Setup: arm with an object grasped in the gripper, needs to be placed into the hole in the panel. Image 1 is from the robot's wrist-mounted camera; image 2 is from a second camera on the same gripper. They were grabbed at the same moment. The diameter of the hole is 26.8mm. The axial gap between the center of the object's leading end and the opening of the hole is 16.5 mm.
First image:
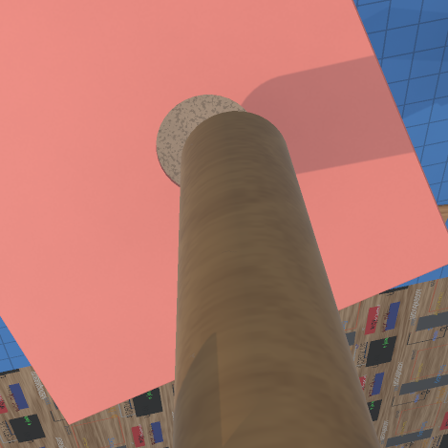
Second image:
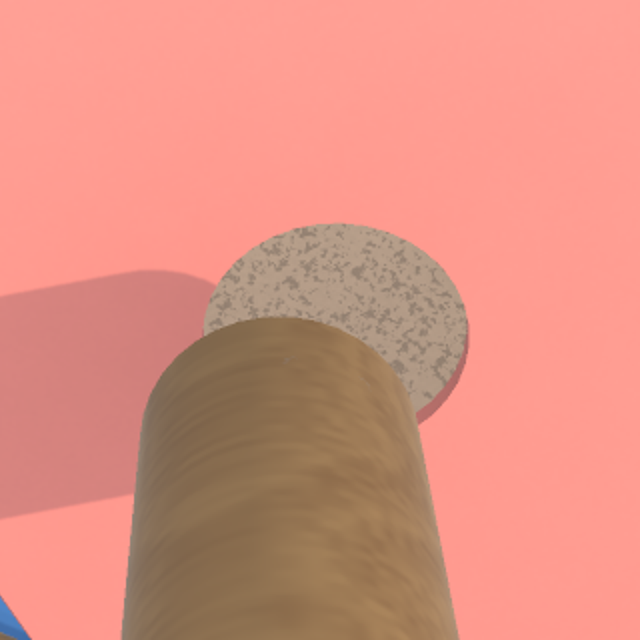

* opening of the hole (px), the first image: (207, 145)
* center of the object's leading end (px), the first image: (234, 162)
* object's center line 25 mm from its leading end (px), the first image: (240, 208)
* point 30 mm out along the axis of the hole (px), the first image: (212, 178)
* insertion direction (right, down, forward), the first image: [0.04, -0.33, 0.94]
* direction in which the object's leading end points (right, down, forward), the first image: [0.05, -0.45, 0.89]
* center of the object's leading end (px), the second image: (279, 445)
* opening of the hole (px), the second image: (335, 339)
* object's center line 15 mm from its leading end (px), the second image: (284, 539)
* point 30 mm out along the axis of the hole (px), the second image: (350, 545)
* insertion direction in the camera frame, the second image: [0.05, -0.34, 0.94]
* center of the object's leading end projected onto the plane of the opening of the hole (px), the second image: (277, 340)
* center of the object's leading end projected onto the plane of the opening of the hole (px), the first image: (230, 145)
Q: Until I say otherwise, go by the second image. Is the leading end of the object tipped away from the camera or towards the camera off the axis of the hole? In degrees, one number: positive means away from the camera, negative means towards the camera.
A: 7
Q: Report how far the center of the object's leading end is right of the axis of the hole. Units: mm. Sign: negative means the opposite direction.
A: -5.9
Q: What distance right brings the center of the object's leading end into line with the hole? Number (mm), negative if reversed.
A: 5.9
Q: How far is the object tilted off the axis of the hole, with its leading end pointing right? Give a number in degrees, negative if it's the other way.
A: -1
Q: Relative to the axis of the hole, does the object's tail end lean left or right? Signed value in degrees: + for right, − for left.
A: 1
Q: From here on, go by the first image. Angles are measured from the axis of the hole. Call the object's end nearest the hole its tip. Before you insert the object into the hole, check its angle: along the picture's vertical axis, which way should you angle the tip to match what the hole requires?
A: Down
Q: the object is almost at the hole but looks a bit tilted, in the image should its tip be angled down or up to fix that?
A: its tip should be angled down.
